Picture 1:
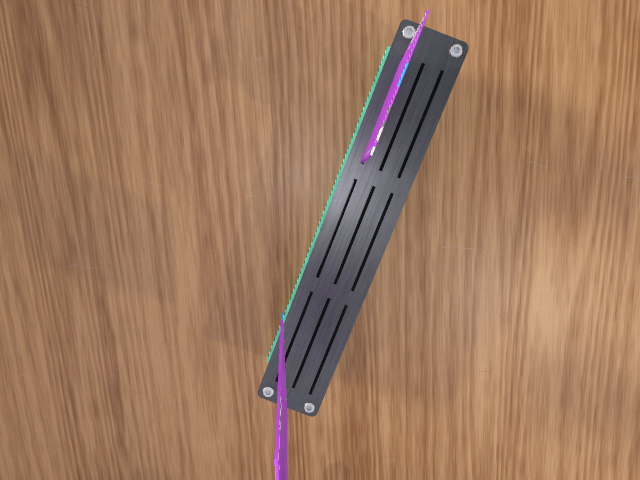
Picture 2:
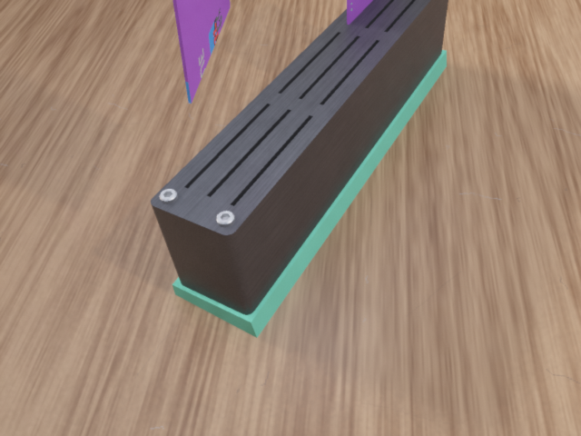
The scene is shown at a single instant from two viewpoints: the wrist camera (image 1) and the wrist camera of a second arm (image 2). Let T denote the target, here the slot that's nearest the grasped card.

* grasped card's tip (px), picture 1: (284, 370)
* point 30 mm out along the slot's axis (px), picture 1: (286, 361)
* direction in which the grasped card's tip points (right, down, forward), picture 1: [-0.07, -0.20, 0.98]
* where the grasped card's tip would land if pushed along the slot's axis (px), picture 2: (230, 142)

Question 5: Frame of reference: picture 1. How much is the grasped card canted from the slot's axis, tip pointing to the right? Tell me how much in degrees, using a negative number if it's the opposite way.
-8

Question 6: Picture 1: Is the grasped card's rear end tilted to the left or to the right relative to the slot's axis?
right
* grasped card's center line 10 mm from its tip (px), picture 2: (208, 23)
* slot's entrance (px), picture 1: (293, 337)
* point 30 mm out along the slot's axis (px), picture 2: (216, 73)
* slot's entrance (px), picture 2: (230, 142)

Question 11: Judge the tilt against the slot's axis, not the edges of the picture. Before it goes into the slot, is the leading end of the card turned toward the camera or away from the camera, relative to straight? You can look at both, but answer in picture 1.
toward

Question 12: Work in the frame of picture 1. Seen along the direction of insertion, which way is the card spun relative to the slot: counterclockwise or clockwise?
It's spun counterclockwise.

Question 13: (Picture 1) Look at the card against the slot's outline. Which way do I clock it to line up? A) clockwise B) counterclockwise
A
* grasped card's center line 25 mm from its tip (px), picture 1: (283, 403)
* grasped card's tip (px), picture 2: (211, 51)
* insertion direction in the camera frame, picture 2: [0.08, 0.69, 0.72]
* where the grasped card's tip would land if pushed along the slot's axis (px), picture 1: (293, 337)

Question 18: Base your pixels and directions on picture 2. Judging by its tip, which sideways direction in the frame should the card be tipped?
Right

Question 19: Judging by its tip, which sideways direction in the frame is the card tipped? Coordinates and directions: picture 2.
Left
